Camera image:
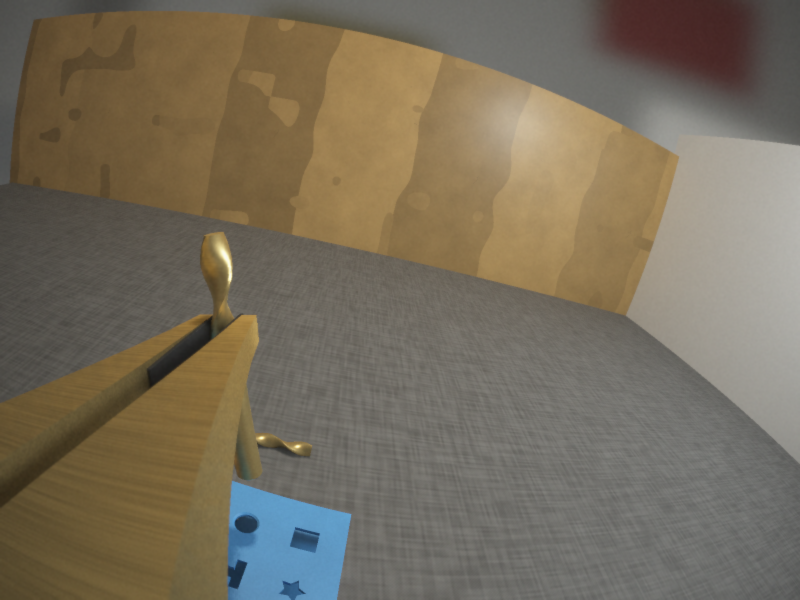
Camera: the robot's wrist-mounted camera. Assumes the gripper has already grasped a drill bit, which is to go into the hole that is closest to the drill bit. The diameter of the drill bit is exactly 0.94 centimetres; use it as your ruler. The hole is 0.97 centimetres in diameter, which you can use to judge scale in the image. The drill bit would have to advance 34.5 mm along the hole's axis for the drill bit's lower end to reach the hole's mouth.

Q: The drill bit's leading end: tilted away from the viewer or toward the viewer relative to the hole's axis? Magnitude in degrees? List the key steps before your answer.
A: If it were straight, the drill bit would be seen about 42° from end-on
It's seen about 51° from end-on
Its back end leans 51 - 42 = 9° away from the viewer, so its leading end points toward the viewer
Answer: 9° toward
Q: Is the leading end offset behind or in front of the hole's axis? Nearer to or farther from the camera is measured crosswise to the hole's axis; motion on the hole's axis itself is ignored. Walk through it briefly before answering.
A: Leading end at (249, 473), hole at (245, 522)
Gap along the axis ≈ 34.5 mm
Pushed straight in, it lands at (247, 528)
Its miss has a component of 5.3 px toward the viewer
Scale that way ≈ 1.91 px/mm
Offset = 5.3 / 1.91 = 2.8 mm
Answer: In front
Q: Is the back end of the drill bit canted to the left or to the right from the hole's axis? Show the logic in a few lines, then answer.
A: Leading end at (249, 473)
50 mm back along its center line: (225, 341)
If it were straight, that would be at (260, 353)
The difference has a component of 37.2 px to the left
At about 3.4 px/mm, that's 37.2 / 3.4 = 10.9 mm
Its back end leans asin(10.9 / 50) = 13° that way, so its leading end points to the right
Answer: Left
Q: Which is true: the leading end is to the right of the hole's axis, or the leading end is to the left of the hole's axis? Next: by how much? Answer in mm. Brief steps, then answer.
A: Leading end at (249, 473), hole at (245, 522)
Gap along the axis ≈ 34.5 mm
Pushed straight in, it lands at (247, 528)
Its miss has a component of 1.9 px to the right
Scale that way ≈ 2.43 px/mm
Offset = 1.9 / 2.43 = 0.8 mm
Answer: 0.8 mm right
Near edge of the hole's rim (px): (245, 532)
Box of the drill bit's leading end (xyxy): [239, 467, 260, 480]
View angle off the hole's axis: 35°
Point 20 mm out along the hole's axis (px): (246, 493)
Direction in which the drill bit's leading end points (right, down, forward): [0.00, 0.96, 0.27]
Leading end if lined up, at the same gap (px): (248, 467)
